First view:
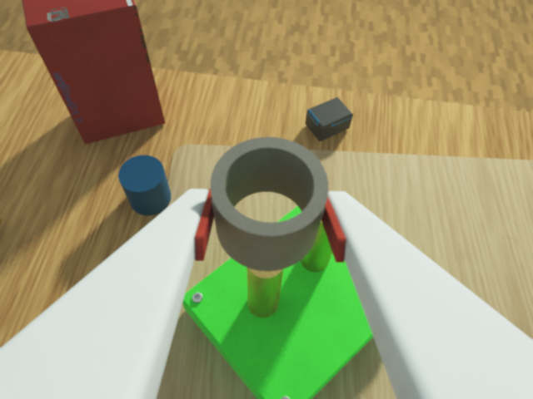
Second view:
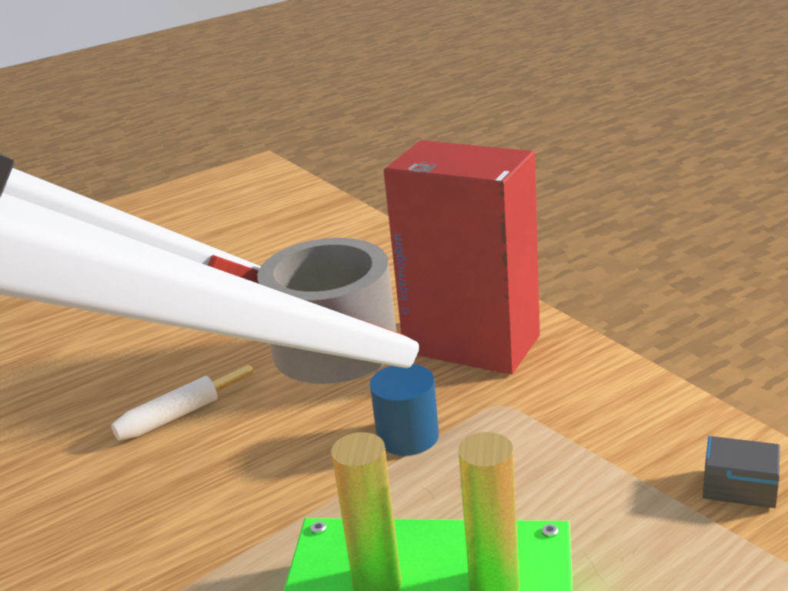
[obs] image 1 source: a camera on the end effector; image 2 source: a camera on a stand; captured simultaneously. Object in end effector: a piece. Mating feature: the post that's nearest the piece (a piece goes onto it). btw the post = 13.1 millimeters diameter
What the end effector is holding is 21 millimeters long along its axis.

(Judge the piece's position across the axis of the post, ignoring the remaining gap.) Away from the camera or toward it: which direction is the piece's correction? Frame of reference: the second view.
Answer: Away from the camera.
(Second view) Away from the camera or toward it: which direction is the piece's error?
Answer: Toward the camera.
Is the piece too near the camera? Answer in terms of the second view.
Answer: Yes
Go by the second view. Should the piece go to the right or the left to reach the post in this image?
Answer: The right
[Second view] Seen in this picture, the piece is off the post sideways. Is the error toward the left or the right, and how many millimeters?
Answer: Toward the left, 2.0 mm
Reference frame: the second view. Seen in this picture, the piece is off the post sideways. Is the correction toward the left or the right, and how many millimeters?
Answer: Toward the right, 2.0 mm
